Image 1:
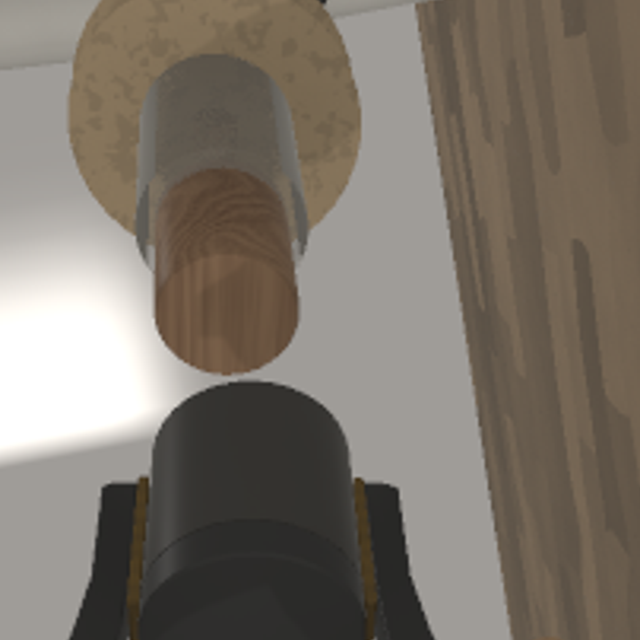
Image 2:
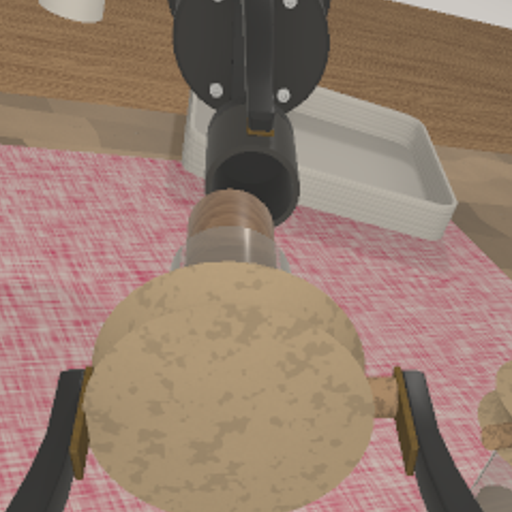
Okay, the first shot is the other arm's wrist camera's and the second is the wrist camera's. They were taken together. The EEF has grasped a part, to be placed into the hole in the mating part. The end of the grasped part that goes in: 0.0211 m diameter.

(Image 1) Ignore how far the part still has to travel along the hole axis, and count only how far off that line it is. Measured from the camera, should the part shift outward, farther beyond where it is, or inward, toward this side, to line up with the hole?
Outward

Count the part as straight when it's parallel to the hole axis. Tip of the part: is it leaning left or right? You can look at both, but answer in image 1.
Right.

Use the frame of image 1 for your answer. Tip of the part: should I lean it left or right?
Left.
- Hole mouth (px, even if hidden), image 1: (251, 462)
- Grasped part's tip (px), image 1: (227, 317)
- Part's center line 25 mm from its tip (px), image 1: (222, 230)
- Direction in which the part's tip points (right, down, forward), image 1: [0.11, 0.69, -0.71]
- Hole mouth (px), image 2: (252, 190)
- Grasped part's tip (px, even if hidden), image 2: (231, 226)
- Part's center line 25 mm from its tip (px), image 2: (231, 280)
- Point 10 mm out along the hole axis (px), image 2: (253, 208)
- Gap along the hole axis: 25.6 mm
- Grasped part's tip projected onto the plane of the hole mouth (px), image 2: (231, 177)
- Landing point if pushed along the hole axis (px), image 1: (225, 426)

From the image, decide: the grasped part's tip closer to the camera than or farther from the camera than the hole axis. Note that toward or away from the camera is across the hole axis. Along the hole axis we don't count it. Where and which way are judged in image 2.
Closer

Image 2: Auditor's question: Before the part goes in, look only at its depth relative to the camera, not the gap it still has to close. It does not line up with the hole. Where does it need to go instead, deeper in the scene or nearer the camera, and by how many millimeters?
Deeper in the scene, 3.7 mm

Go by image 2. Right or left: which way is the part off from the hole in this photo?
It's off to the left.
